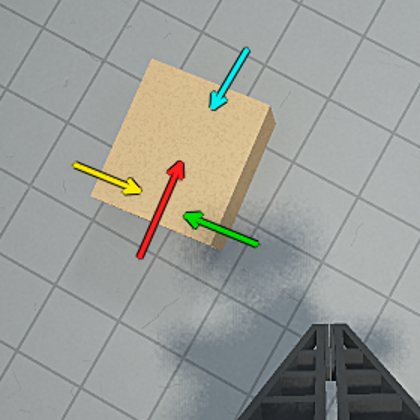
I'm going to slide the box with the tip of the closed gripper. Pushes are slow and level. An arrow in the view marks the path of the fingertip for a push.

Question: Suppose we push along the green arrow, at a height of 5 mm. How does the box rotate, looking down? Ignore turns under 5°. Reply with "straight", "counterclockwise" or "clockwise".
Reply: clockwise
